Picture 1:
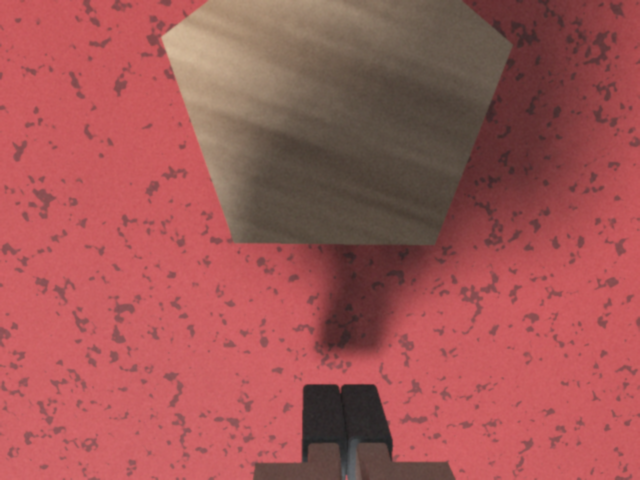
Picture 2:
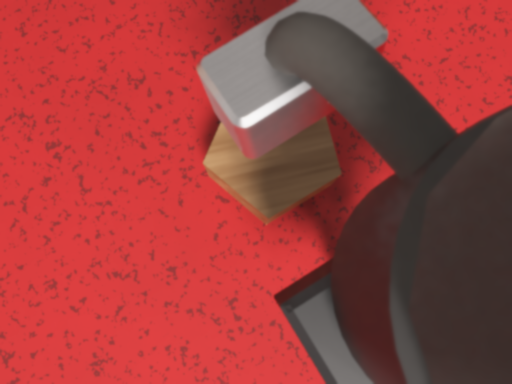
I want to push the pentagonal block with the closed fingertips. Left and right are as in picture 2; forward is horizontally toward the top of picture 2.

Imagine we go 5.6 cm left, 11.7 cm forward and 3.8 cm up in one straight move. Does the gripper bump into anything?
Yes
